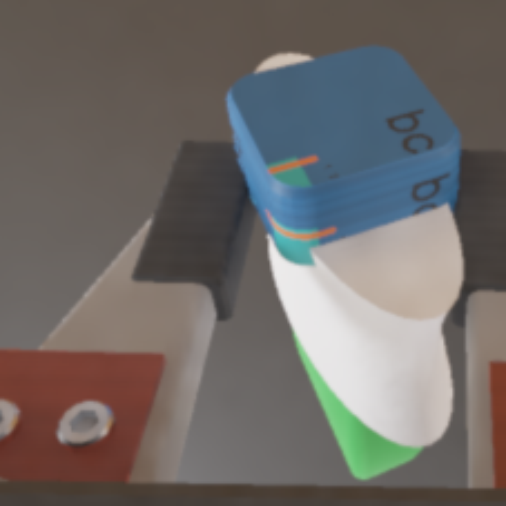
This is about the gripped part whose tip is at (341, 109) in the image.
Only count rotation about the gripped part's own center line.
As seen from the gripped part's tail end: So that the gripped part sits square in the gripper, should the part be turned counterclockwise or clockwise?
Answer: Counterclockwise
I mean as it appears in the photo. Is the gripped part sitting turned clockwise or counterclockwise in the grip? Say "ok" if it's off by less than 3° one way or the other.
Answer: Counterclockwise
